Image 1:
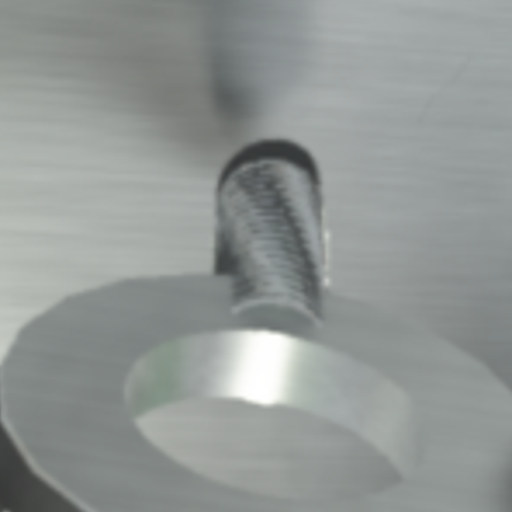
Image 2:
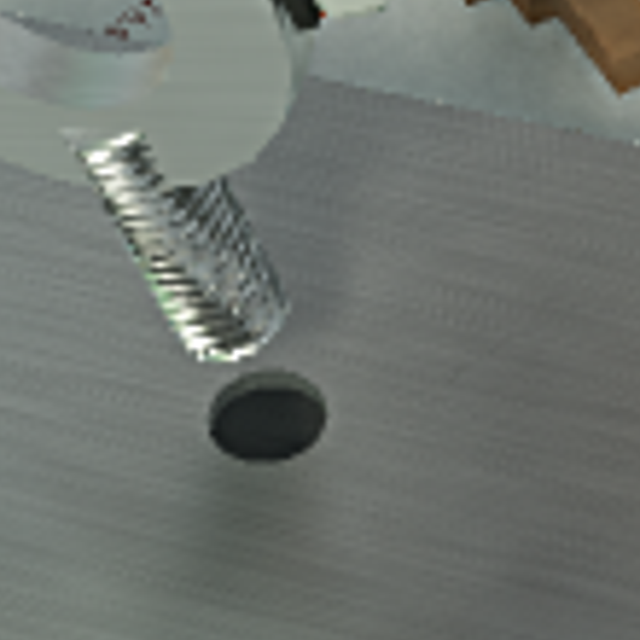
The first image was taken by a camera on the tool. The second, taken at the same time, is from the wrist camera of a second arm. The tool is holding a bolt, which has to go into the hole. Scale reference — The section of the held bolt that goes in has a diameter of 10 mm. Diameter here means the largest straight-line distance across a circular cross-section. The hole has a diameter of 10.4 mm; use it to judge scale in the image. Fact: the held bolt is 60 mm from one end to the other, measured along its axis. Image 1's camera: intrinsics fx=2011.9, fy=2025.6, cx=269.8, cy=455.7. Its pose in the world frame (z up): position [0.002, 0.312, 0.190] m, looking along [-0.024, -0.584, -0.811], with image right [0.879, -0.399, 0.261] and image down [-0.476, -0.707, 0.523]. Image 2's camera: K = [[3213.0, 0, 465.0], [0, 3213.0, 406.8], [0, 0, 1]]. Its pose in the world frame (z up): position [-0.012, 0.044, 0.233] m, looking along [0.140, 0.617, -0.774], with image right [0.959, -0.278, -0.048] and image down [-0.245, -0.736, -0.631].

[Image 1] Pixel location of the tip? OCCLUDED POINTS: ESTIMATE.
[270, 208]
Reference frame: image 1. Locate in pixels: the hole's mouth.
[268, 189]
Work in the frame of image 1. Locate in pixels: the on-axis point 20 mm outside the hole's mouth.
[328, 285]
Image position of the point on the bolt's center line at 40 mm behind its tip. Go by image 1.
[270, 445]
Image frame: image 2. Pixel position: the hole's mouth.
[267, 415]
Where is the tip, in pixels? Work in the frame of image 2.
[235, 320]
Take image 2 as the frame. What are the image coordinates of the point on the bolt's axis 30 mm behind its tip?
[97, 68]
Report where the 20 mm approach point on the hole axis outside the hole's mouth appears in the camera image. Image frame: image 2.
[243, 260]
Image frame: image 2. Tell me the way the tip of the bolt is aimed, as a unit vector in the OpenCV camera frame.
[0.30, 0.63, 0.71]
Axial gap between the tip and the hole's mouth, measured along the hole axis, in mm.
9 mm
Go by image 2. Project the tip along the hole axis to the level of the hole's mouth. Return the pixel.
[246, 390]
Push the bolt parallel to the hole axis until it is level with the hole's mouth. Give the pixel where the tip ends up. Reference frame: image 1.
[244, 166]
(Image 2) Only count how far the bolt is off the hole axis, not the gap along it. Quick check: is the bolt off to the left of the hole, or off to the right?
It's off to the left.
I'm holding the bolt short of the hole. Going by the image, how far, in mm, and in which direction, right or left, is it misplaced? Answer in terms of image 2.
1 mm, left
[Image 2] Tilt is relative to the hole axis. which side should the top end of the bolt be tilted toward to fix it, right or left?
right
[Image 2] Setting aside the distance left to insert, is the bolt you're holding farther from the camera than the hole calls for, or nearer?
Farther
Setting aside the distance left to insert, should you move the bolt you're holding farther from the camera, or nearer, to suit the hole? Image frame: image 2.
Nearer
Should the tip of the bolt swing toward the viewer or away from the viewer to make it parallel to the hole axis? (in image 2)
away
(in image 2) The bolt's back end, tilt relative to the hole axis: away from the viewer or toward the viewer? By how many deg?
away, 4.7°
